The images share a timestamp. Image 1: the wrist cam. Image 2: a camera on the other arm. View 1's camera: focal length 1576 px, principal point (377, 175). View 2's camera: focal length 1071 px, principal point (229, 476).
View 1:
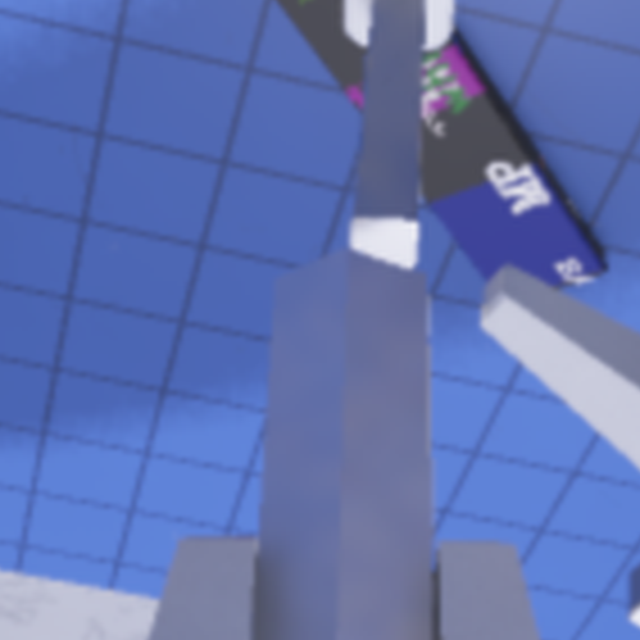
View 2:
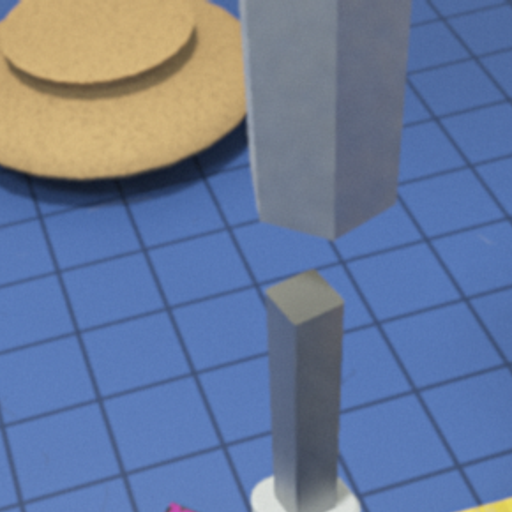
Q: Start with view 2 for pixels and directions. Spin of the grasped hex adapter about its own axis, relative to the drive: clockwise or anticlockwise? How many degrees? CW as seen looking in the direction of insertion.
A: 6° anticlockwise
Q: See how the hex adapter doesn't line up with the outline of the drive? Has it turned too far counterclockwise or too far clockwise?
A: counterclockwise
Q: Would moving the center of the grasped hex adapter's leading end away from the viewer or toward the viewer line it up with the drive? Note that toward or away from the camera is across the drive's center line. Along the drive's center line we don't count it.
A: toward
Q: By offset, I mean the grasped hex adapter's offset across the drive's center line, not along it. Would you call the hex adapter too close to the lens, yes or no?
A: No
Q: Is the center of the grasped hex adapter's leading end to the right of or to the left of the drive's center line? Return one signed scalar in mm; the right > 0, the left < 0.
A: 2
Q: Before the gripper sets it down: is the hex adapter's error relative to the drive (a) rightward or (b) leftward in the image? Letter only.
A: a
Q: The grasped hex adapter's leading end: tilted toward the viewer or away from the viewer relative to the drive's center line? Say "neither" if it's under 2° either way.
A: away
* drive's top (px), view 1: (383, 243)
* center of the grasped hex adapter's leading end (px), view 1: (354, 301)
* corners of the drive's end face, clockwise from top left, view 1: (352, 217), (418, 222), (413, 267), (349, 263)
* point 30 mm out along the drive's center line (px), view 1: (366, 499)
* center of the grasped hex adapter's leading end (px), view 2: (322, 188)
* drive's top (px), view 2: (304, 296)
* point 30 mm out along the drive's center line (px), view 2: (303, 35)
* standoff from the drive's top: 11 mm
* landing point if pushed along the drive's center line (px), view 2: (320, 270)
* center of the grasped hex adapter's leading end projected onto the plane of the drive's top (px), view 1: (360, 215)
